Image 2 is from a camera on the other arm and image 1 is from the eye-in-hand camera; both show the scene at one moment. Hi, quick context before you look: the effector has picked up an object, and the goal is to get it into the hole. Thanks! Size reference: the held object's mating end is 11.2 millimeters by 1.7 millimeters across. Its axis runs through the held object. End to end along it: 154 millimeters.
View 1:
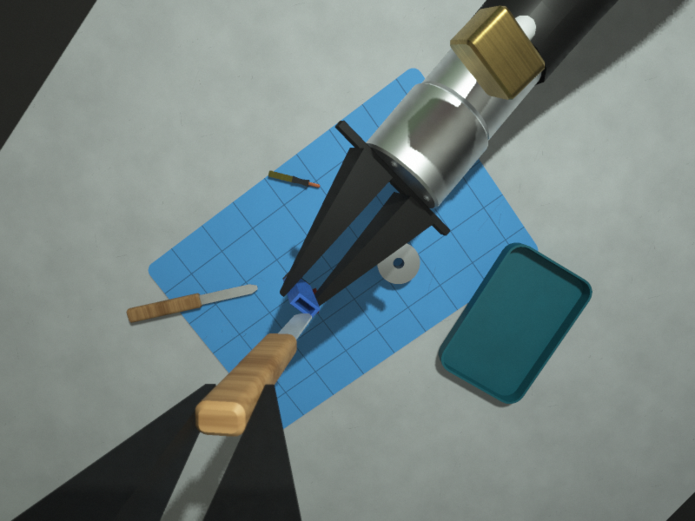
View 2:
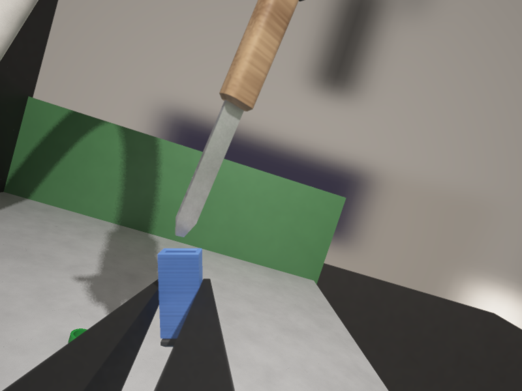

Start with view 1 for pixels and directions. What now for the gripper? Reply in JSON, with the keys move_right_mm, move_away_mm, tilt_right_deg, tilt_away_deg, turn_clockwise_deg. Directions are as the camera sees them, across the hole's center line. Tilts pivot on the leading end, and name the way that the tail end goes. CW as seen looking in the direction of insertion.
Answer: {"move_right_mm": 1.6, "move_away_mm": -1.7, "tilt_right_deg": 14, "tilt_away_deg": 19, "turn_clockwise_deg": 42}
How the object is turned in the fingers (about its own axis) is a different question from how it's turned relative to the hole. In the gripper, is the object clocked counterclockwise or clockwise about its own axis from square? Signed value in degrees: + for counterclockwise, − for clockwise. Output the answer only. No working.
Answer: 0
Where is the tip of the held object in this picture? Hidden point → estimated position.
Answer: [305, 314]
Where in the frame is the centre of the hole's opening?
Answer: [305, 306]
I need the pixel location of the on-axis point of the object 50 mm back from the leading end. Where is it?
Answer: [288, 334]
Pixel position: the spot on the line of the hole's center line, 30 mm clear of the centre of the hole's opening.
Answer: [312, 327]
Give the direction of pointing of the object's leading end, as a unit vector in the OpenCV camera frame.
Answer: [0.09, -0.11, 0.99]
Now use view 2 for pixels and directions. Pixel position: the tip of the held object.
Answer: [179, 236]
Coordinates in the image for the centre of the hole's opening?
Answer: [180, 250]
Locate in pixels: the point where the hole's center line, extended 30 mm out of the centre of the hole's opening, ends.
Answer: [178, 188]
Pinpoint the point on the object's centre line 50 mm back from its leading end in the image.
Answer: [219, 140]
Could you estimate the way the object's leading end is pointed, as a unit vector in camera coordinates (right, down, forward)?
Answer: [-0.39, 0.92, 0.05]
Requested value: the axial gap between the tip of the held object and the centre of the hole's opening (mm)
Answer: 6.6 mm
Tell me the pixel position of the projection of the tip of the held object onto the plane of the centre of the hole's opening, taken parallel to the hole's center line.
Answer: [180, 249]
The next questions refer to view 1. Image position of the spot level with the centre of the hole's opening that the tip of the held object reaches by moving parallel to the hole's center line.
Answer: [303, 309]
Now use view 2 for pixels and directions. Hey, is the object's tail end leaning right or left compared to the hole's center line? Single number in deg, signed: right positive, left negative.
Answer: +23
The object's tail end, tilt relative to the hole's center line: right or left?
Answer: right
